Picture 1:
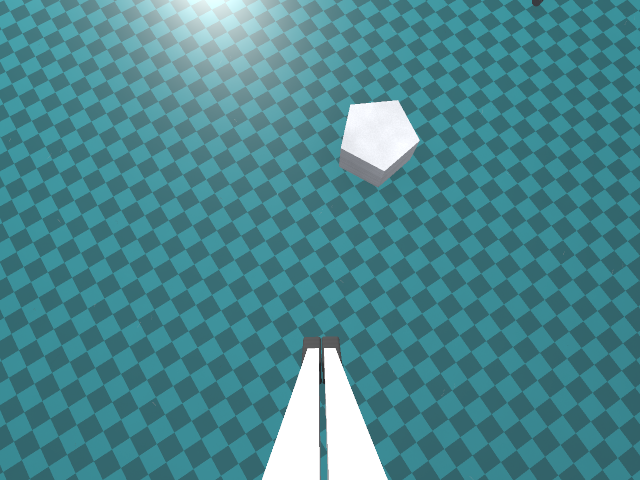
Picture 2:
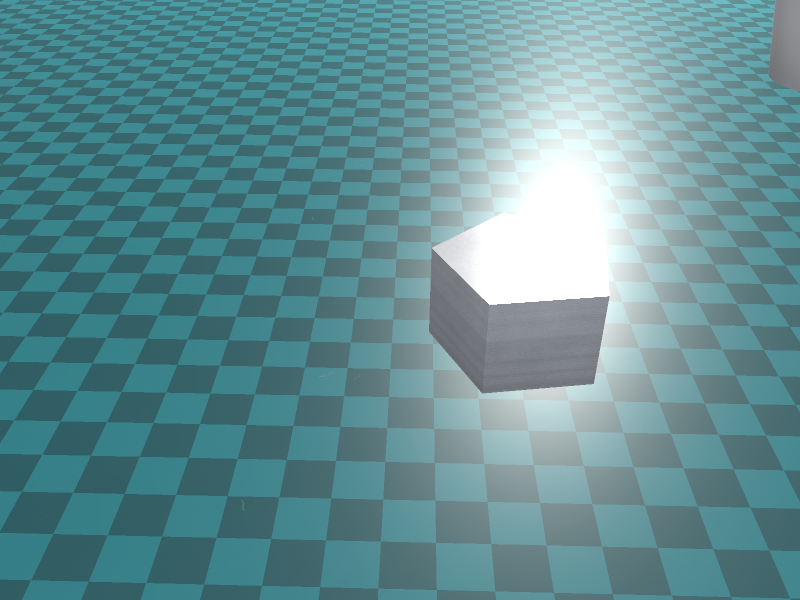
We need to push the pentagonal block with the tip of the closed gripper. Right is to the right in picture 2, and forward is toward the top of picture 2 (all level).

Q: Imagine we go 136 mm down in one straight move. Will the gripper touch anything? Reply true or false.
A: false
